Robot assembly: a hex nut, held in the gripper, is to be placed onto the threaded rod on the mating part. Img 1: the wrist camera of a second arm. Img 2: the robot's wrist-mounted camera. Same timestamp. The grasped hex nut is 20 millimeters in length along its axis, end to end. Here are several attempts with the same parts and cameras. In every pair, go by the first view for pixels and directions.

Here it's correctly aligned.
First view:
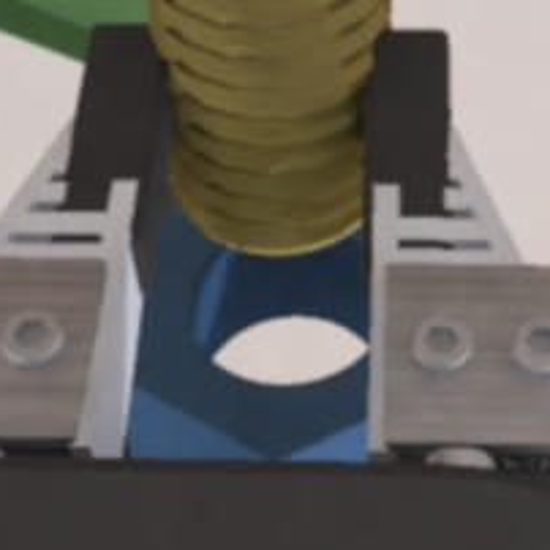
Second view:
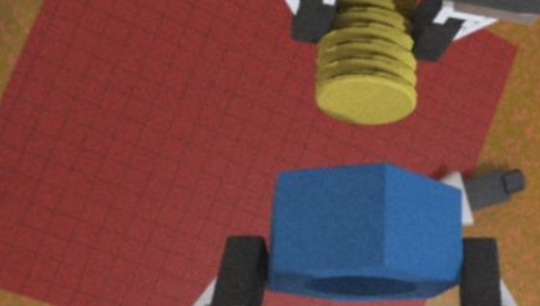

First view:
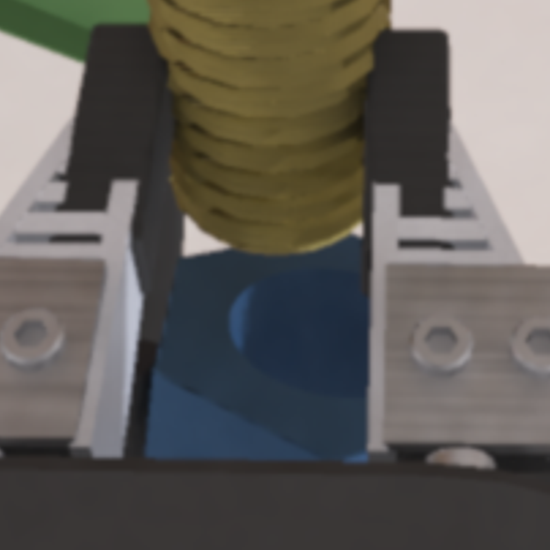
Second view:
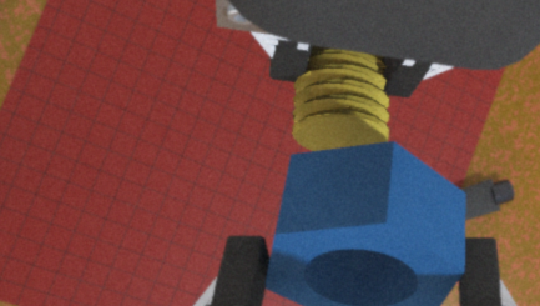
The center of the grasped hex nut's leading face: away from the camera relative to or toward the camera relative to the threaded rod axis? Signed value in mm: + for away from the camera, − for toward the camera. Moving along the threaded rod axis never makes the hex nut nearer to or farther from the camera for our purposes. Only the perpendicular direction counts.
-8.0

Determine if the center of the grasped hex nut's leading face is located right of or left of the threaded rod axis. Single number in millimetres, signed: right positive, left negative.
5.4

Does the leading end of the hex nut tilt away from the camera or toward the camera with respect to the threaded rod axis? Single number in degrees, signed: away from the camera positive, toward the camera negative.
18

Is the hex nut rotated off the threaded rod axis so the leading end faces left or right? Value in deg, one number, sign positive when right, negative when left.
9
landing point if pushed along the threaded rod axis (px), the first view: (333, 229)

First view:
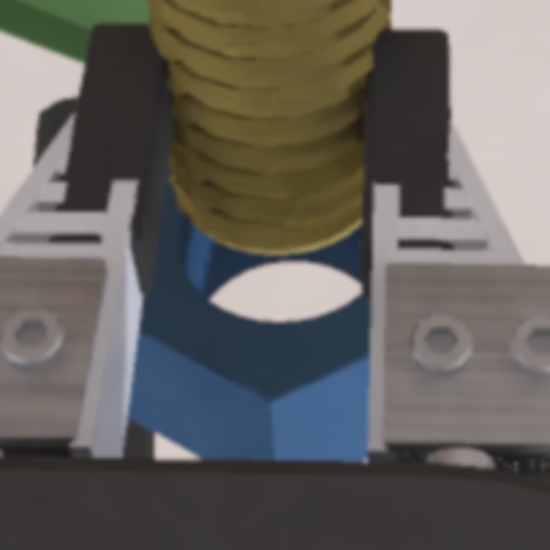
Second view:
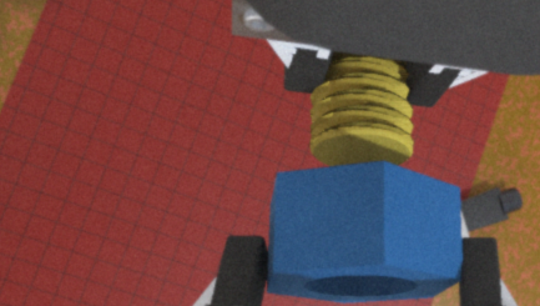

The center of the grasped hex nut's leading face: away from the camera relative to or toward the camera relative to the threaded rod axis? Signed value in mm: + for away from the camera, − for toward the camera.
0.0

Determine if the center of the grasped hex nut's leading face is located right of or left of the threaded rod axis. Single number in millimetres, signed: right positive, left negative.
0.0

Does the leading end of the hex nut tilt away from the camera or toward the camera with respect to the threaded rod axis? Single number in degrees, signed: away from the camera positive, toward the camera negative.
0

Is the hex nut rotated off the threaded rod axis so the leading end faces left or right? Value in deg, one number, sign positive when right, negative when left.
0
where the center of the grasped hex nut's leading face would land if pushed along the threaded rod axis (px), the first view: (281, 175)

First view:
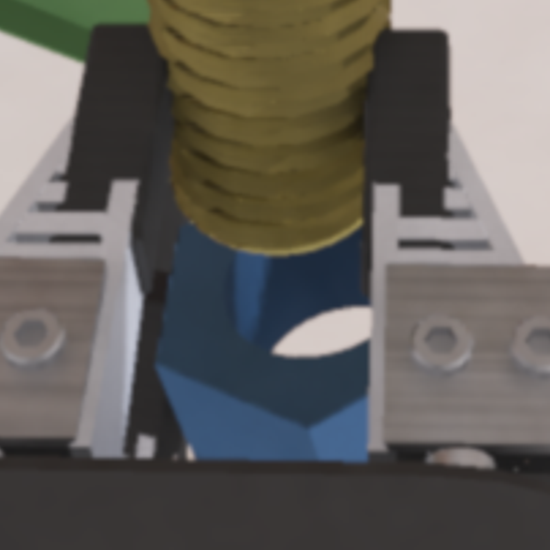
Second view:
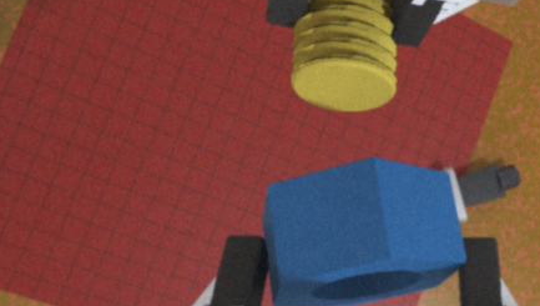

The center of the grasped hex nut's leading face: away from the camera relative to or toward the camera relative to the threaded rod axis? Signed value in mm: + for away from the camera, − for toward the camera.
3.9

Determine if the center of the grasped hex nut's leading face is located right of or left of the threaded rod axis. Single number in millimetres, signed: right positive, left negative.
3.8

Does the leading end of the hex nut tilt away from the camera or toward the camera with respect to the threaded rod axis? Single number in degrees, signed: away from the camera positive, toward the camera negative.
5

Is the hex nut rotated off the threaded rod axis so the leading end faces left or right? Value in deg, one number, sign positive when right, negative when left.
-10
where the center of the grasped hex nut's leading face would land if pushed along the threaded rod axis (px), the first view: (314, 147)
